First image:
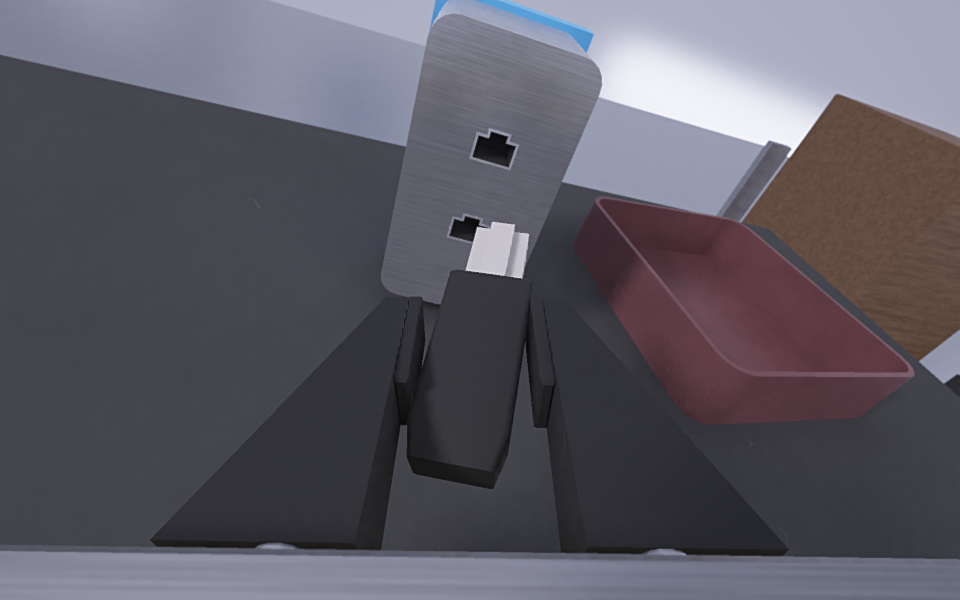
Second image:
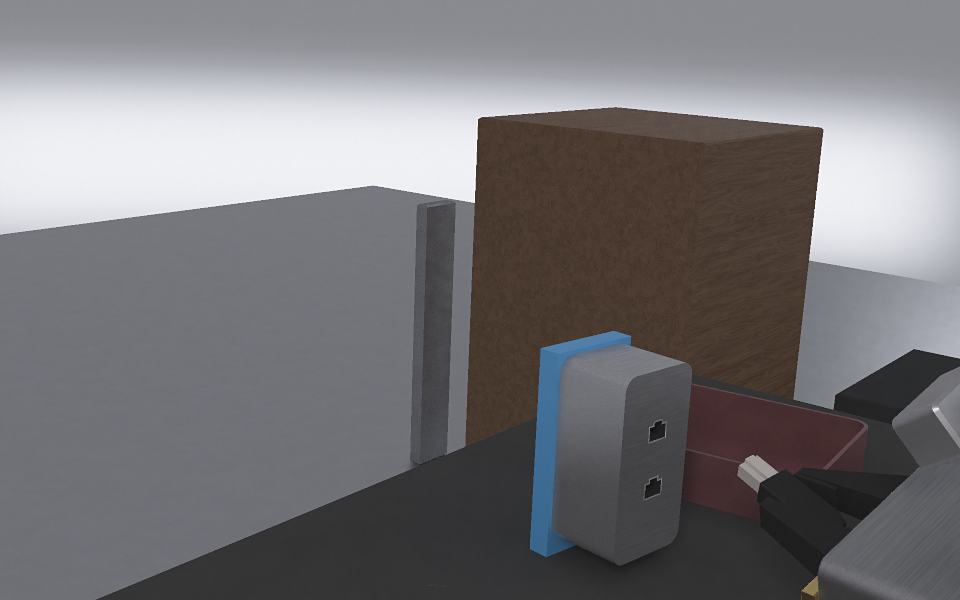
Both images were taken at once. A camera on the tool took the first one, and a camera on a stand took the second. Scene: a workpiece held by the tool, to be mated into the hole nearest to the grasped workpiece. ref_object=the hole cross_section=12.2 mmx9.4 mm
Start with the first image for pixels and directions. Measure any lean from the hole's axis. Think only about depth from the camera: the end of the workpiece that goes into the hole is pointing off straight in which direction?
Toward the camera

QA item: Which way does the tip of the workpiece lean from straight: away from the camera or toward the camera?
The tip leans 14° toward the camera.

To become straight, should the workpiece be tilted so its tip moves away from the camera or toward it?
It should be tilted so its tip moves away from the camera.

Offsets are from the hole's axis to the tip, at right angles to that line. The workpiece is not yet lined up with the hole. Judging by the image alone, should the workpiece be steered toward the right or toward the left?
Toward the left

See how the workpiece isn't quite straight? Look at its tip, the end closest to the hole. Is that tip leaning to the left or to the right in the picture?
Right

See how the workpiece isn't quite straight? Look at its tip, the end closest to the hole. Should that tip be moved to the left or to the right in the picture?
Left

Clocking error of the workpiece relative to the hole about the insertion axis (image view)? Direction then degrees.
CCW 15 deg

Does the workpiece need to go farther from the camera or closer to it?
Closer to the camera, by 1.1 mm.
